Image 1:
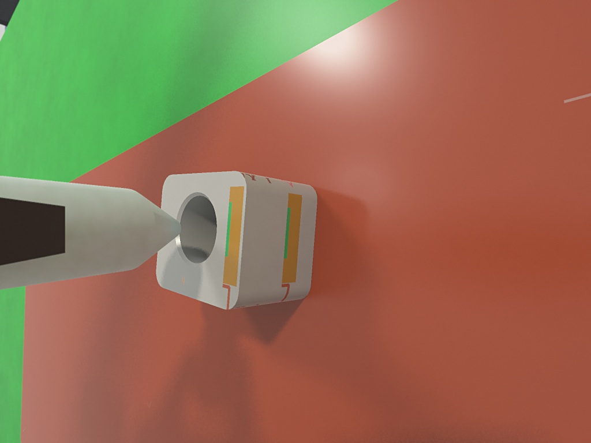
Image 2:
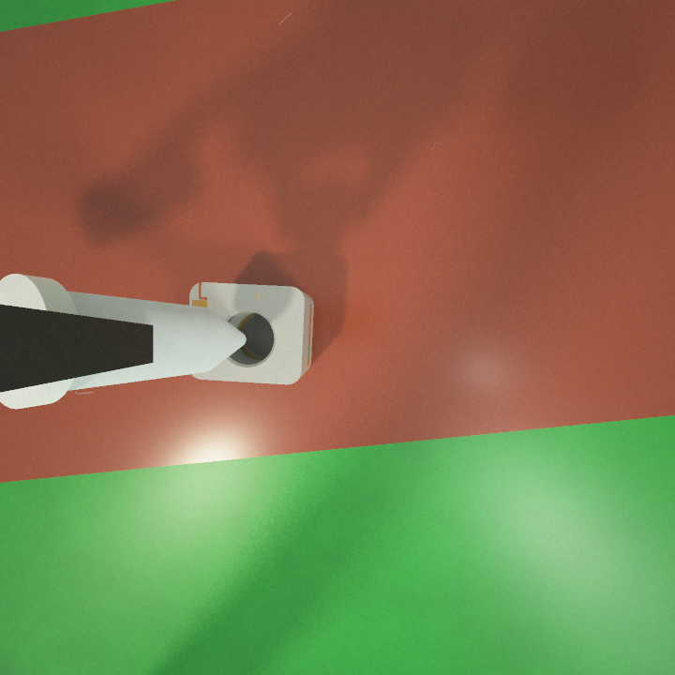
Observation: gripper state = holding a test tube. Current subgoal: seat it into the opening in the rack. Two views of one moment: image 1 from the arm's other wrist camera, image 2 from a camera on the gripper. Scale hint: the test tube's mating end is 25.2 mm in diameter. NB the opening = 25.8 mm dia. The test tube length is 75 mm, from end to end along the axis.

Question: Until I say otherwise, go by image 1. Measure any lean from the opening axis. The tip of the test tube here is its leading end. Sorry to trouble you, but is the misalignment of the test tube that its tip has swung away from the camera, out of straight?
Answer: Yes
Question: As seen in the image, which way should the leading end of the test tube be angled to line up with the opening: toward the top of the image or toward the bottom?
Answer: bottom
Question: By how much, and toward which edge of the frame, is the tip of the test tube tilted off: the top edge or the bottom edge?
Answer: 3° toward the top edge
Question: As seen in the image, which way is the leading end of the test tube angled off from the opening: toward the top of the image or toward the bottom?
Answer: top
